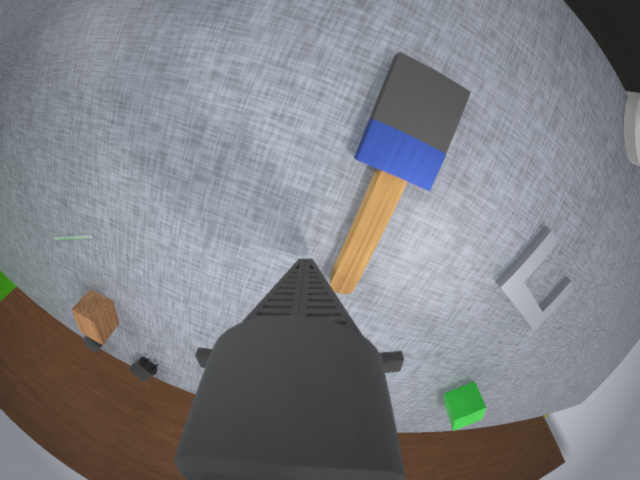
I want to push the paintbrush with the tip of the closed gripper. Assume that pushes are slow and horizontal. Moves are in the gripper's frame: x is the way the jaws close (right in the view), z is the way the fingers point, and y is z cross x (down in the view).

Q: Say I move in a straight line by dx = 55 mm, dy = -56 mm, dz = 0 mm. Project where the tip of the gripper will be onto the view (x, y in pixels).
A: [392, 181]

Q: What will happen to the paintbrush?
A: It slides, and turns counterclockwise by about 15° (seen from above).

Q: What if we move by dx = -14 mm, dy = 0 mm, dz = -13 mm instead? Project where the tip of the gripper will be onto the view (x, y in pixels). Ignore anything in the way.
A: [283, 271]
